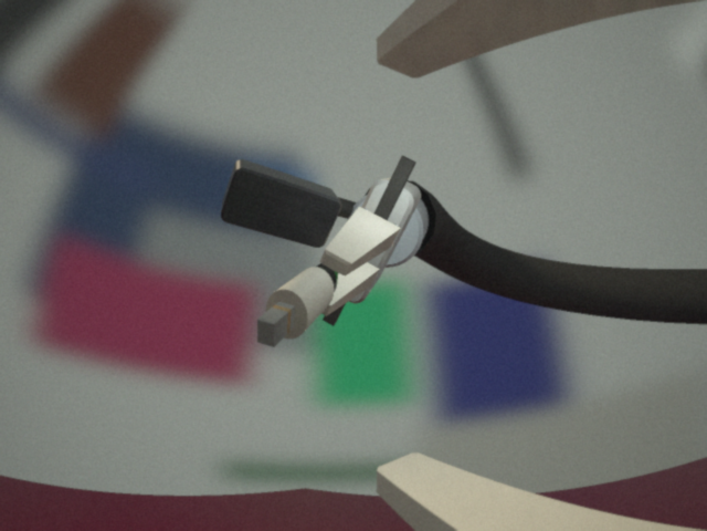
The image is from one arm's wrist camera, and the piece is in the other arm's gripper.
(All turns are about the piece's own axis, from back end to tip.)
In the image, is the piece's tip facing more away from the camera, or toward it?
toward

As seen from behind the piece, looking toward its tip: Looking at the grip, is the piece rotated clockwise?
yes

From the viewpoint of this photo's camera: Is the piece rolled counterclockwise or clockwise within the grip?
counterclockwise
